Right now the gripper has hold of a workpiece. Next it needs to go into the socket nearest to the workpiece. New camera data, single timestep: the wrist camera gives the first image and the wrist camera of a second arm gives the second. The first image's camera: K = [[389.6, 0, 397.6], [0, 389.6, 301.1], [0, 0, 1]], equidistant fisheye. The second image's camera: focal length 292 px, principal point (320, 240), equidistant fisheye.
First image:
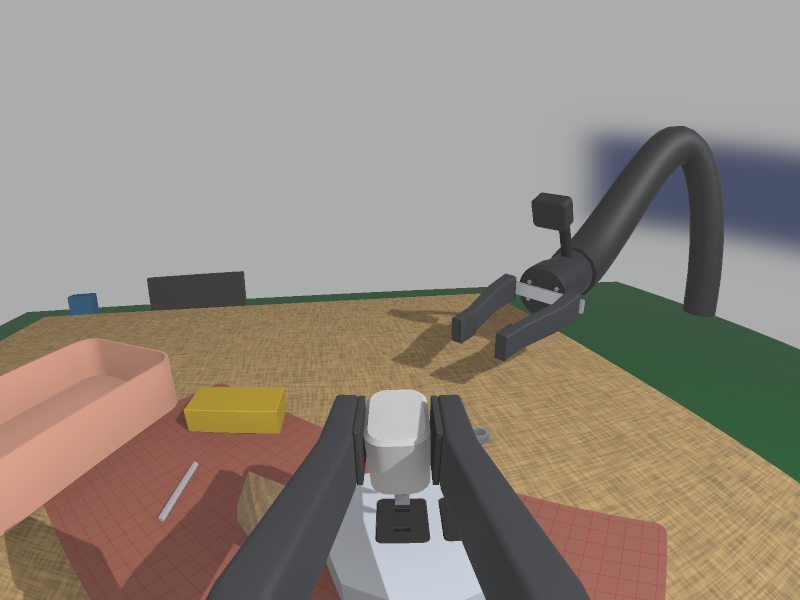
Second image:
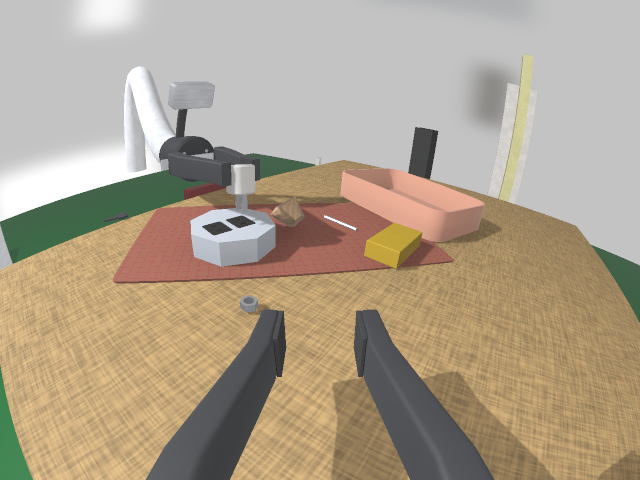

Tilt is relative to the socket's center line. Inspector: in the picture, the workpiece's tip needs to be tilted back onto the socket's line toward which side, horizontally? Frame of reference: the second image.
Left
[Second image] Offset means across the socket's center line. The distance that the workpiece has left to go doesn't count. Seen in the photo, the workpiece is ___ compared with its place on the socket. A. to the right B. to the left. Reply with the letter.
A
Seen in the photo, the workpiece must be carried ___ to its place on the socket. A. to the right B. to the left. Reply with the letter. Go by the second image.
B
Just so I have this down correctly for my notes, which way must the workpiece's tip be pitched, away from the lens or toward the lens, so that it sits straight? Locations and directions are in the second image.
Away
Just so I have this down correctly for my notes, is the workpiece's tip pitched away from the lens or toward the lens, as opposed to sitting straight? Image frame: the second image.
Toward
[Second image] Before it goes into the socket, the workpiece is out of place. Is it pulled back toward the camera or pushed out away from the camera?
Pulled back
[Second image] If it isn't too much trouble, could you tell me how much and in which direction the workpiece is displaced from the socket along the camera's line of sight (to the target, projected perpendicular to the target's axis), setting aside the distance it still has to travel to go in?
2.8 mm toward the camera
